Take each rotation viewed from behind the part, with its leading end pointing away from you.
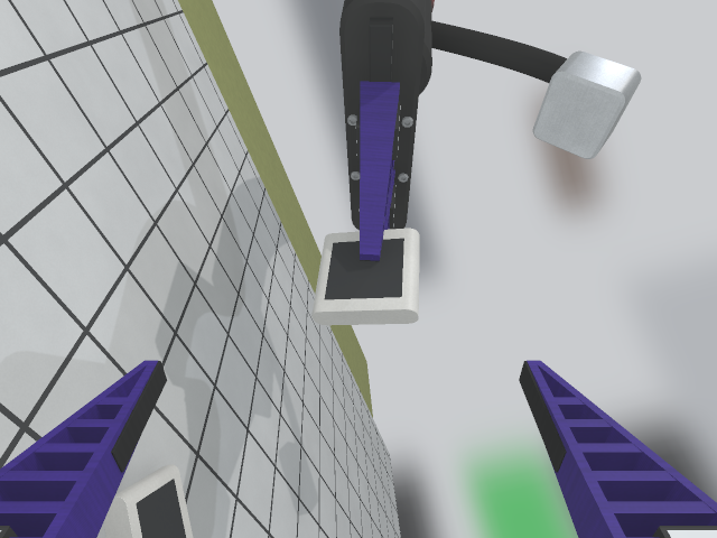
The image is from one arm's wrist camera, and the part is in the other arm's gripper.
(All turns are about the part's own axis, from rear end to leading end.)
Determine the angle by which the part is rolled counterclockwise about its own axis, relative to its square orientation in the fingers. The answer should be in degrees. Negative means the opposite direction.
-10.8
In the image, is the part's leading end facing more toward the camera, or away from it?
Toward
